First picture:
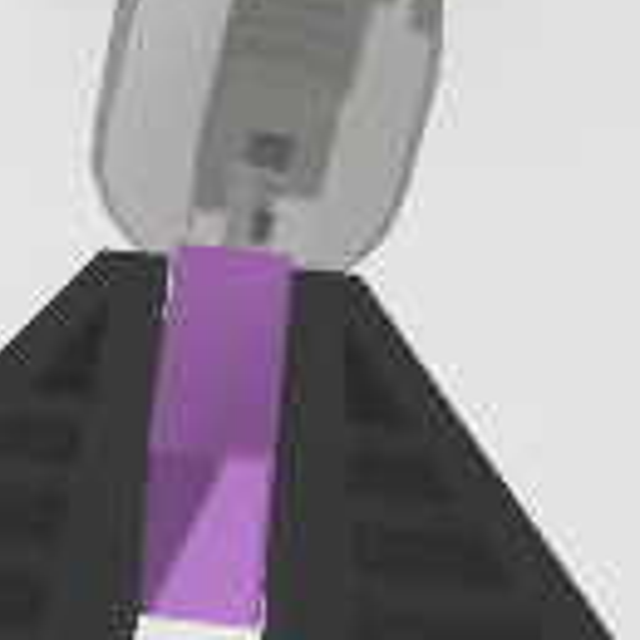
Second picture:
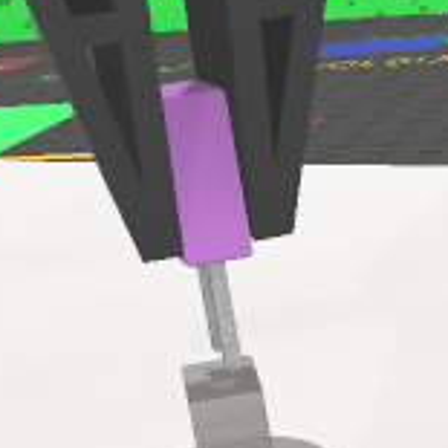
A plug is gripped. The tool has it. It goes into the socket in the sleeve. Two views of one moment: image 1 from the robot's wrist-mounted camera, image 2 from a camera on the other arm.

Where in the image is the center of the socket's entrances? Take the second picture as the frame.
[220, 377]
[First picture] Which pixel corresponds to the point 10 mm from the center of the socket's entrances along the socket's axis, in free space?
[249, 302]
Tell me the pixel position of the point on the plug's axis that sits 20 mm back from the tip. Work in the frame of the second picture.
[187, 140]
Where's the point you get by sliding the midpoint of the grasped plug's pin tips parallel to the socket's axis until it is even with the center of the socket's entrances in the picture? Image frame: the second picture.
[231, 376]
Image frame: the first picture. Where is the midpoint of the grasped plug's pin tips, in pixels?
[240, 210]
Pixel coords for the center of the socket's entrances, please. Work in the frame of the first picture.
[259, 192]
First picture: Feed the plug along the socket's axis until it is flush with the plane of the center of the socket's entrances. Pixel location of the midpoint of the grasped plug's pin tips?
[243, 187]
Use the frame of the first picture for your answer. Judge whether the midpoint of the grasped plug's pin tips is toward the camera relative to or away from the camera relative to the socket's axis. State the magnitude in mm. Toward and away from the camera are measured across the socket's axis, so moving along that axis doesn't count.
0 mm
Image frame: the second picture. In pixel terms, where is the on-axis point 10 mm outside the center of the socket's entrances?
[201, 275]
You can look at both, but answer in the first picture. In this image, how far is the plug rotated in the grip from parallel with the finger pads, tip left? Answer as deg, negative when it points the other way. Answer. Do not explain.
-1
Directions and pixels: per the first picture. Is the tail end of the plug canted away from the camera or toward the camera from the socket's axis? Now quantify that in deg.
Away, 3°
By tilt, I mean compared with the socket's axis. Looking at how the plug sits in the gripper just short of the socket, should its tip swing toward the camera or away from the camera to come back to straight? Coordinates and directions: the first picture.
Its tip should swing 3° away from the camera.
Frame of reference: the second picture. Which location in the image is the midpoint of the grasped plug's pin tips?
[227, 354]
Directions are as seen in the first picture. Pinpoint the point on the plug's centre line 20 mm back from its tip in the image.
[211, 470]
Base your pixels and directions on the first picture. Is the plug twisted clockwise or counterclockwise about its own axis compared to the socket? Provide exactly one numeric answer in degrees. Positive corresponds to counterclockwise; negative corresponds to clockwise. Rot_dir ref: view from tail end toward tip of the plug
8
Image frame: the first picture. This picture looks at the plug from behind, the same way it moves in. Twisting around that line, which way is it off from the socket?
Counterclockwise.
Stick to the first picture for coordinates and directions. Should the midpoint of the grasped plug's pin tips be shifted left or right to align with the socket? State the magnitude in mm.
Right, 1 mm
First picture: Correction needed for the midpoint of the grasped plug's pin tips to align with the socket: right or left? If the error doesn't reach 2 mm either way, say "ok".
ok
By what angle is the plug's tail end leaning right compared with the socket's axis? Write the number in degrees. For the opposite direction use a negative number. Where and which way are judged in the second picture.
0
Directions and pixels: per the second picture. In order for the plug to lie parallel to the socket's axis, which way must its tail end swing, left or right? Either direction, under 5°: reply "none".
none
